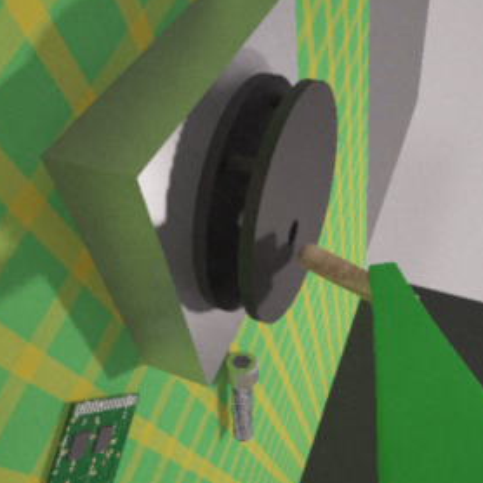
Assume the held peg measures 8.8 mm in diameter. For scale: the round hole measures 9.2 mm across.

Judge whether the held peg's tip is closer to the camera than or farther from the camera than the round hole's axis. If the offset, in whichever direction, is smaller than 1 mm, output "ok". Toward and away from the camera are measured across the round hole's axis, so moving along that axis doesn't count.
farther
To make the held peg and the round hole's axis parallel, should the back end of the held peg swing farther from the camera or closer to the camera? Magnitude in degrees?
5° closer
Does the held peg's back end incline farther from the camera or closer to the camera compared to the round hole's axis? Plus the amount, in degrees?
5° farther
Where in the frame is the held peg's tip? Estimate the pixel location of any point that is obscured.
(299, 251)
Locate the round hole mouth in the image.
(293, 233)
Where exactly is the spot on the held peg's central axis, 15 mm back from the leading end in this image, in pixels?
(339, 271)
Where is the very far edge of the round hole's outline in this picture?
(296, 234)
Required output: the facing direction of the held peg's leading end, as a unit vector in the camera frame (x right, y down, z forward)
[-0.86, -0.46, 0.22]
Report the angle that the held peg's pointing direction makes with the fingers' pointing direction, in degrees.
68
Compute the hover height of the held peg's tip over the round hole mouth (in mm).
2.0
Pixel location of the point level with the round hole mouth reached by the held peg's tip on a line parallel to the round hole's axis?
(293, 249)
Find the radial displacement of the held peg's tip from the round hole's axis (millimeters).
7.8
